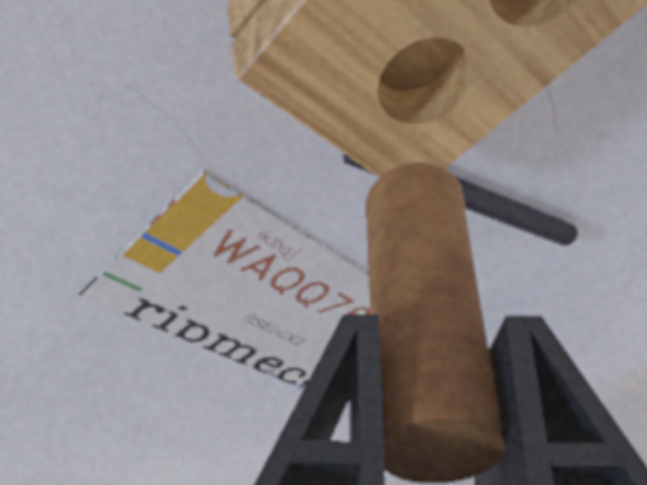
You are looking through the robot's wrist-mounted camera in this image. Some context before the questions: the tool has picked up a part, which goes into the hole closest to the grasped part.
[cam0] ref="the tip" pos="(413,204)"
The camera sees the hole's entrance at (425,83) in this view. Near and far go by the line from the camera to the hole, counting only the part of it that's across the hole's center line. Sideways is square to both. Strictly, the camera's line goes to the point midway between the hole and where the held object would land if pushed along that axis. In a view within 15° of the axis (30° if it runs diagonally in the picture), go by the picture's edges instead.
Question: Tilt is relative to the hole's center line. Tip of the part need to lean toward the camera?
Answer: Yes
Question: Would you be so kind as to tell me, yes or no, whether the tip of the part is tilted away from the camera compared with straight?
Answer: Yes
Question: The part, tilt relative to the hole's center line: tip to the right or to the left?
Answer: right
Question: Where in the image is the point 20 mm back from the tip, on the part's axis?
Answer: (426,322)
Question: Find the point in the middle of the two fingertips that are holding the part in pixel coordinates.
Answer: (428,355)
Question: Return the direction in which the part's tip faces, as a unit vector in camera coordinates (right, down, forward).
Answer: [0.02, -0.82, 0.57]
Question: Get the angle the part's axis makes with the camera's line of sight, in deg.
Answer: 39
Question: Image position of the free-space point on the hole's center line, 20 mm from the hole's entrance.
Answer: (456,185)
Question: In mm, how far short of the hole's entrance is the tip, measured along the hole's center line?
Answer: 21 mm
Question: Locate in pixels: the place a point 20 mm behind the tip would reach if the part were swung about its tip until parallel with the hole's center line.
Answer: (447,331)
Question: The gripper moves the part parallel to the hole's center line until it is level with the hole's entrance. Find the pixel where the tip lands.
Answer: (385,98)
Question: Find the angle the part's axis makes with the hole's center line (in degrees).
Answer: 9
